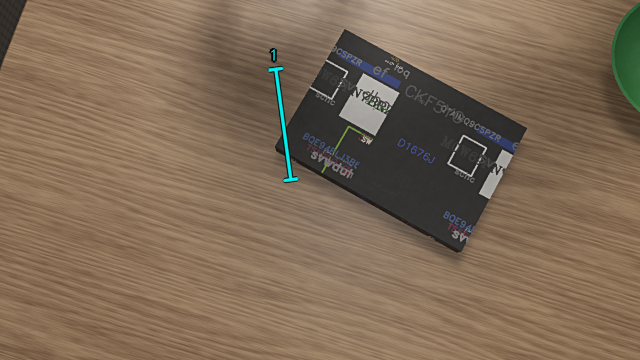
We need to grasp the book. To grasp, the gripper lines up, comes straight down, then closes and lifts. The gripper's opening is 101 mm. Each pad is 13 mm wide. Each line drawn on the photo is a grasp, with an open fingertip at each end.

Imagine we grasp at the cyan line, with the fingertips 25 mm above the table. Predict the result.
The fingers miss it, and close on air.

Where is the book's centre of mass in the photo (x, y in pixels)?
(400, 139)
